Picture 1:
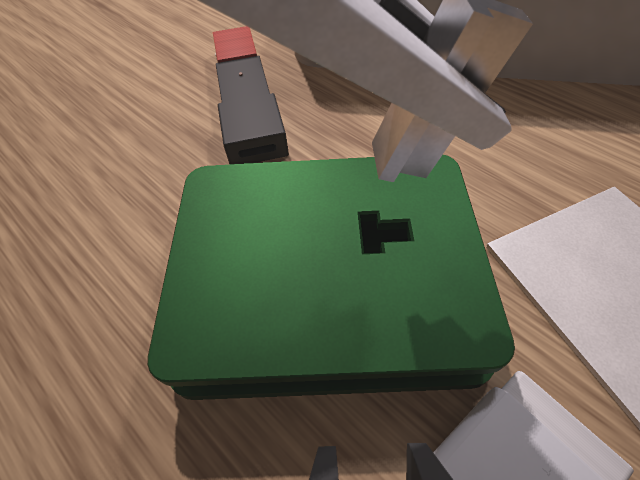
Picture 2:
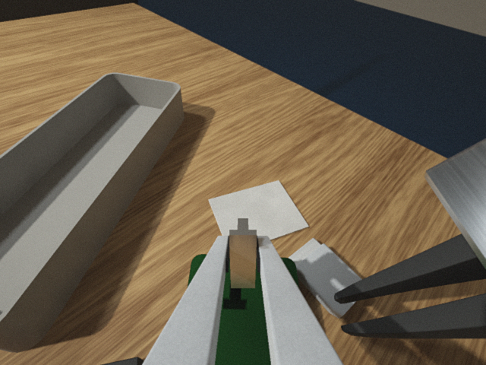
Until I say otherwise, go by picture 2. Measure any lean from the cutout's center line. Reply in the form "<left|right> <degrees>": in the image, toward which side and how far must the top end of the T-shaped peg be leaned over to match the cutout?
right 7
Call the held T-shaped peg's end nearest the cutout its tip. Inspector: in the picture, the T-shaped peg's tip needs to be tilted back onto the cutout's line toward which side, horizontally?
Left
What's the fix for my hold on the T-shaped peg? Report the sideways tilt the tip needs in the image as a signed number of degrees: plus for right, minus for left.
-7°
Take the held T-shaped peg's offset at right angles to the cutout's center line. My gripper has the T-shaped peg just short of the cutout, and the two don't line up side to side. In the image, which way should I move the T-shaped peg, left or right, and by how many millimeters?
Left, 2.3 mm
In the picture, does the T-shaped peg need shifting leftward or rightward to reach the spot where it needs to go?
It needs shifting leftward.
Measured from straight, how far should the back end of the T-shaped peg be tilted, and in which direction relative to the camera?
19°, toward the camera
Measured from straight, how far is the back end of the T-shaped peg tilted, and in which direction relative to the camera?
19°, away from the camera
